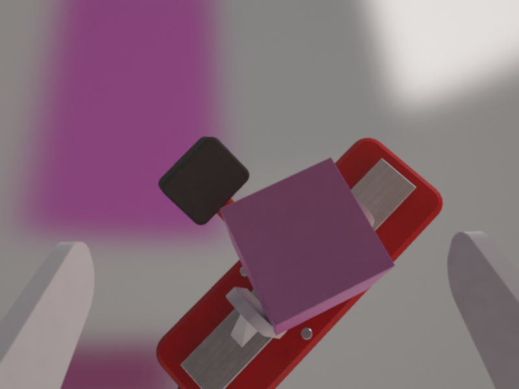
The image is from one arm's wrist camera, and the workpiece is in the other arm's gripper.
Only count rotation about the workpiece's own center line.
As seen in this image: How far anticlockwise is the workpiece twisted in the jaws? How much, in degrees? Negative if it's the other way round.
-18.8

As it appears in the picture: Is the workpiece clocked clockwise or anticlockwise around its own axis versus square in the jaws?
Clockwise

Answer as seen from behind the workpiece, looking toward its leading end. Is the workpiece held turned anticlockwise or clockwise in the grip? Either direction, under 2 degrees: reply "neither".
Anticlockwise
